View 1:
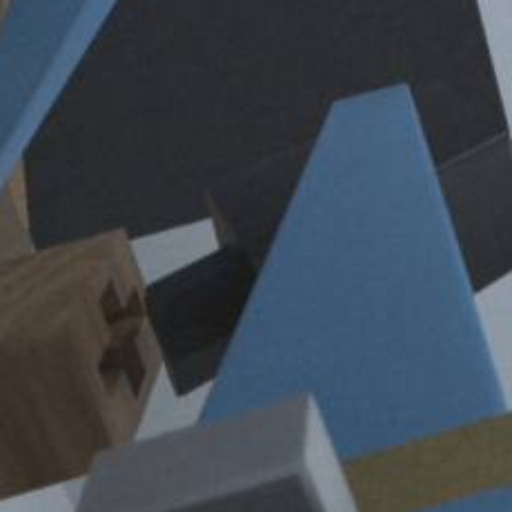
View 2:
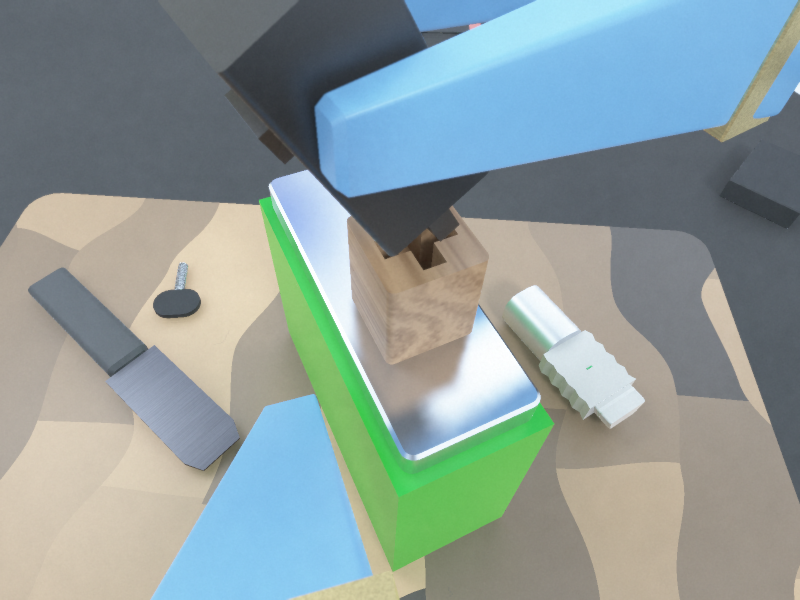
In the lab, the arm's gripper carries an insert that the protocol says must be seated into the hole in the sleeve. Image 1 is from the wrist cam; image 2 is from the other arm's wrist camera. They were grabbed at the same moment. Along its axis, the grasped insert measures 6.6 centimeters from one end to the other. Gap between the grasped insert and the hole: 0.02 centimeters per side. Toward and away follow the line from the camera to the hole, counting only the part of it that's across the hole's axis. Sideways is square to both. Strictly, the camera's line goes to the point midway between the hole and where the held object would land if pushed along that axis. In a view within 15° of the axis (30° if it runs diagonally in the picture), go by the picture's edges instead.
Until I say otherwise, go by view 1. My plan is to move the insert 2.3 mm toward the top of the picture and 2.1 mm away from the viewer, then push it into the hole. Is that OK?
No. Tilt the insert's rear end 13° toward the bottom of the picture and 26° toward the viewer, pivoting on its leading end. Roll it 7° clockwise, as seen from its rear end. Then make that move, and slide it straight in.
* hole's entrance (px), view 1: [123, 338]
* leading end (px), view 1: [160, 343]
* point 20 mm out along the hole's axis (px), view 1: [239, 305]
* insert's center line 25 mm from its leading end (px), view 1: [299, 268]
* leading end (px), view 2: [428, 211]
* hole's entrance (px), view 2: [416, 237]
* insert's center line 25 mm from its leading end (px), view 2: [379, 145]
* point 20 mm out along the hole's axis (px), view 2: [421, 174]
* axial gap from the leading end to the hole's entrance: 6.9 mm
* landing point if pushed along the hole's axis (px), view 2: [426, 232]
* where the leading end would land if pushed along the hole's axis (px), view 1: [118, 355]
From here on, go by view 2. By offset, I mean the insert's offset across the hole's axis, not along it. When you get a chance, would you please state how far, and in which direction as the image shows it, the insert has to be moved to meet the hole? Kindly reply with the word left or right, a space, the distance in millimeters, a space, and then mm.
left 2.2 mm
